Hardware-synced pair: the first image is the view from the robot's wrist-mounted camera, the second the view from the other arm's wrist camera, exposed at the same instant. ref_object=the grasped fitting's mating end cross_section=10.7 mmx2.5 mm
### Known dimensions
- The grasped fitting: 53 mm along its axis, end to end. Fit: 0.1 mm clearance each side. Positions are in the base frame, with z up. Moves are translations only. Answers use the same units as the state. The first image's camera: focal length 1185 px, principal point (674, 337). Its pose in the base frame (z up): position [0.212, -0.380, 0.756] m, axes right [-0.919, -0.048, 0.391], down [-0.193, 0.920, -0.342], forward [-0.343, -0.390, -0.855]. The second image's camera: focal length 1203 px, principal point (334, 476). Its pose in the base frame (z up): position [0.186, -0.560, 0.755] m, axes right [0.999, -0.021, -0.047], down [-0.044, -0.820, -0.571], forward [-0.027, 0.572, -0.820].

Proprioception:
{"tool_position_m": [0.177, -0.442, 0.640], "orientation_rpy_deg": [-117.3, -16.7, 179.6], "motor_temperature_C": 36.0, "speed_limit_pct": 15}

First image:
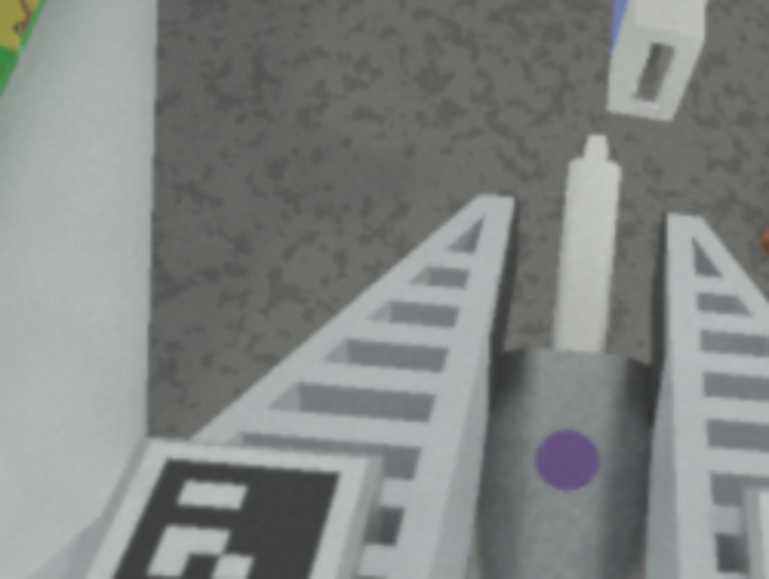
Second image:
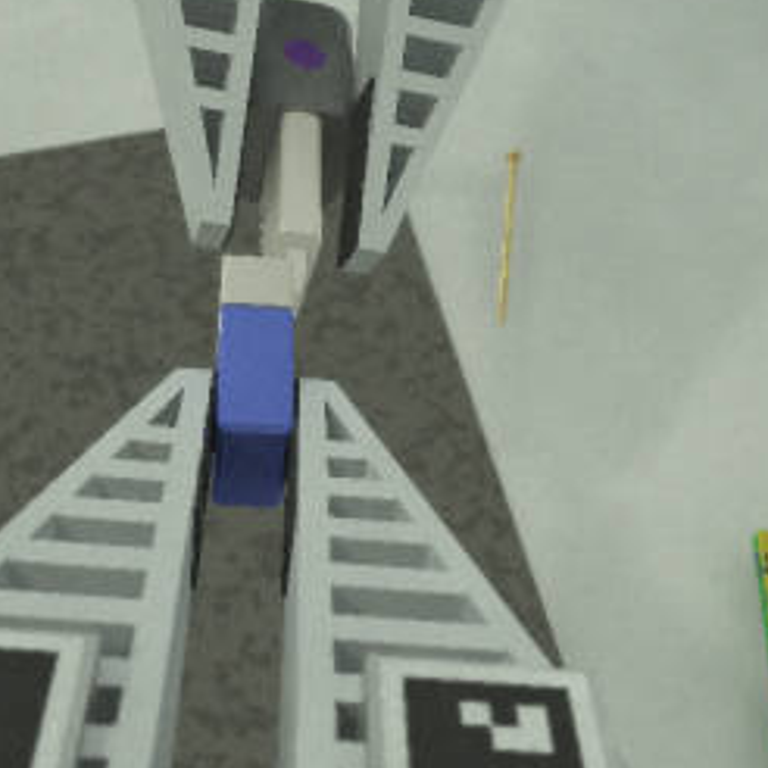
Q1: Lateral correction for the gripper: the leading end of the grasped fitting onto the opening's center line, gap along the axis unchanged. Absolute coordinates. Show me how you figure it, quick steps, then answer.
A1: Now at [0.177, -0.442, 0.640]
Move by [-0.003, 0.000, 0.009]
x: 0.177 - 0.003 = 0.174
y: -0.442 + 0.000 = -0.442
z: 0.640 + 0.009 = 0.649
Answer: [0.174, -0.442, 0.649]
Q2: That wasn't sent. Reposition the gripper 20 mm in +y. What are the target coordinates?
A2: [0.177, -0.422, 0.640]
